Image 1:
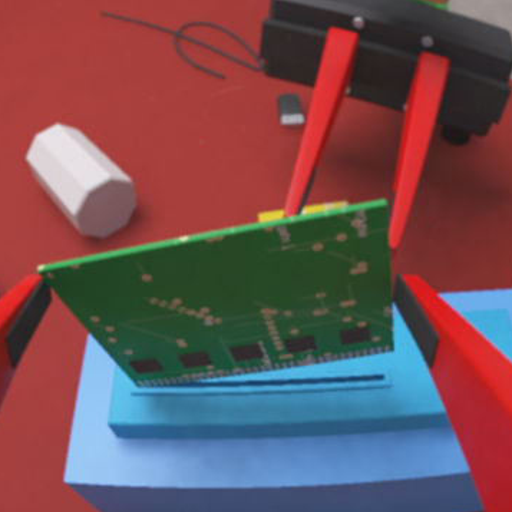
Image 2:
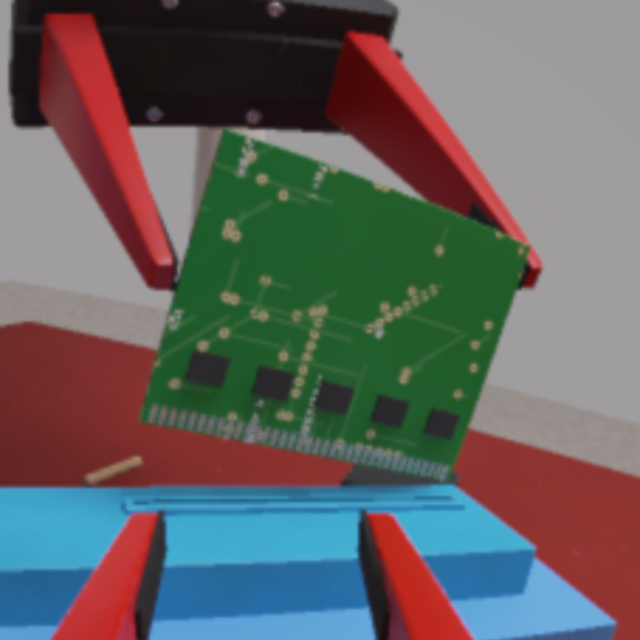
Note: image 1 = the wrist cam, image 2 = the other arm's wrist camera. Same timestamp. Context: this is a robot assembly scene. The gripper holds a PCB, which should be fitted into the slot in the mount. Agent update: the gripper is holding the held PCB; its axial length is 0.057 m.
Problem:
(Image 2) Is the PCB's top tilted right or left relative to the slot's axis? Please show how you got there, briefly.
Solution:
Bottom at (308, 453)
50 mm back along its center line: (383, 223)
If it were straight, that would be at (344, 213)
The difference has a component of 40.3 px right
At about 5.08 px/mm, that's 40.3 / 5.08 = 7.9 mm
Its top leans asin(7.9 / 50) = 9° that way, so its bottom points left
=> Right
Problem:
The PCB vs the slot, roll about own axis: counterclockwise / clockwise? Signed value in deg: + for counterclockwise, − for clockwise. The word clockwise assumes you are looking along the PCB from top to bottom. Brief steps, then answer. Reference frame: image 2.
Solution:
Across its bottom, its midline runs from (147, 422) to (441, 480)
Matched to the slot, that would run from (146, 421) to (443, 481)
So it's rolled about 1° counterclockwise
=> 1
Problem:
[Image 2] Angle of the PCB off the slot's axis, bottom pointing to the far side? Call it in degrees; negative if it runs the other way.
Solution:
-5
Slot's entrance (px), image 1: (260, 383)
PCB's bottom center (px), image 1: (261, 370)
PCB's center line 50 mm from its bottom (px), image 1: (208, 259)
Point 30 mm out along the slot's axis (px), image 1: (255, 328)
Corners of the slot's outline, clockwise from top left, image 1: (140, 381), (381, 374), (382, 380), (140, 388)
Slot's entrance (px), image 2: (305, 500)
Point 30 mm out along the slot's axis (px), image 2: (327, 362)
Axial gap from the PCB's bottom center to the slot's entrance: 10.1 mm
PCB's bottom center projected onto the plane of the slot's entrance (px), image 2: (301, 498)
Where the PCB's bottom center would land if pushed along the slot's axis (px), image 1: (262, 386)
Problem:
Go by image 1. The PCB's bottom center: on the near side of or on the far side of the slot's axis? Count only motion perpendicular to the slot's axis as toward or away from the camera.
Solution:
Near side
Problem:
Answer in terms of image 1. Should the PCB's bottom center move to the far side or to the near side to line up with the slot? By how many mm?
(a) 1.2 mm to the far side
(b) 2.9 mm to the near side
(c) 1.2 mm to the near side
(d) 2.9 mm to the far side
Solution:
a
